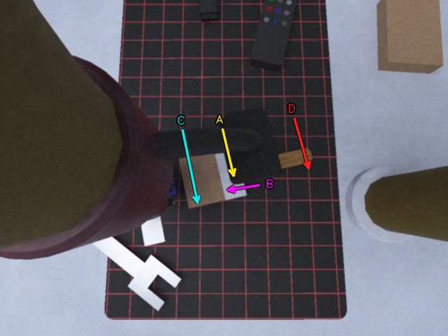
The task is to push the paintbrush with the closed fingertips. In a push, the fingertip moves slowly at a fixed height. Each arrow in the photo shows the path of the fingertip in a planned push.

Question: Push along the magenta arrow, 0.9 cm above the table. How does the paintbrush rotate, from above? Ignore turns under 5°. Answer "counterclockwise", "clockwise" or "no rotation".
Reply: clockwise
